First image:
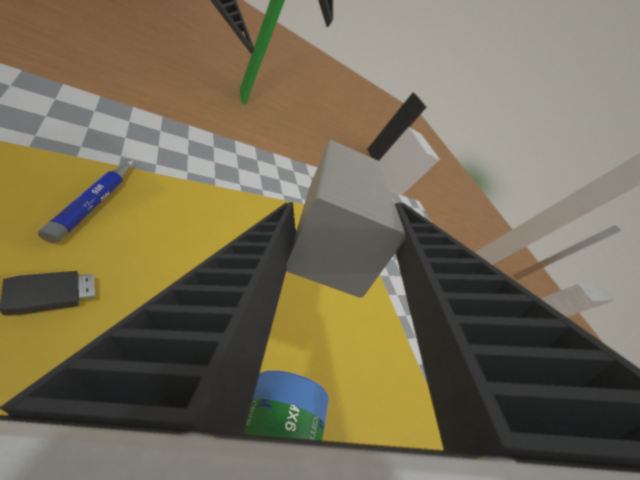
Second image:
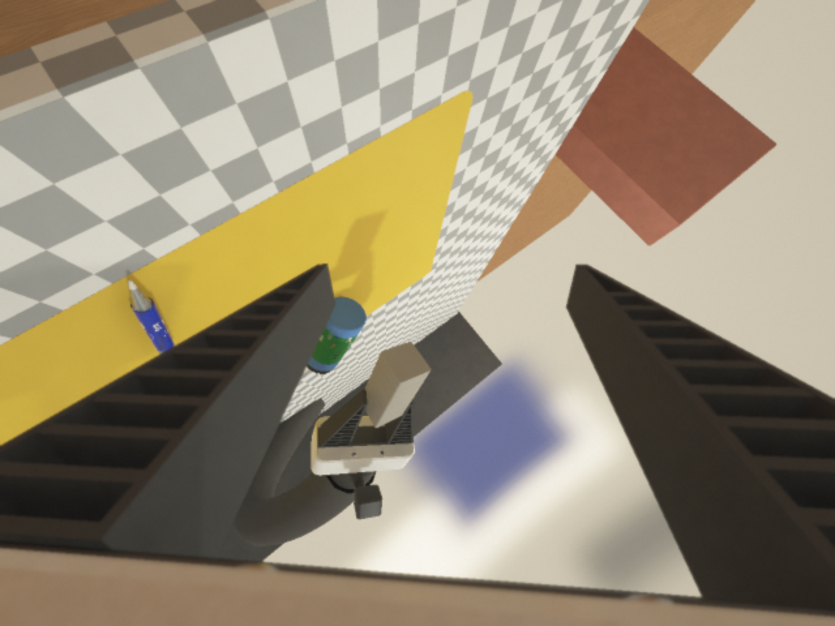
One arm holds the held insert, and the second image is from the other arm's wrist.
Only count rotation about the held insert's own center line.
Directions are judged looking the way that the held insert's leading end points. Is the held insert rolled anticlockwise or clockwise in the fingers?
clockwise
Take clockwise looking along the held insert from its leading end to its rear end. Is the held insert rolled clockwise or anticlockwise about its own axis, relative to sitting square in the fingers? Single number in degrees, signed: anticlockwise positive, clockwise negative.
24
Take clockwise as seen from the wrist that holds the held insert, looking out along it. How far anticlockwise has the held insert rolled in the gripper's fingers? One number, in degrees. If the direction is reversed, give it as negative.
-24
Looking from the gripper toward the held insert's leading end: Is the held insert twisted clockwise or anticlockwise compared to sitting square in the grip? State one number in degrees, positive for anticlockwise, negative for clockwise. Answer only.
-24
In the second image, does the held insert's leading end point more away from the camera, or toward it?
toward
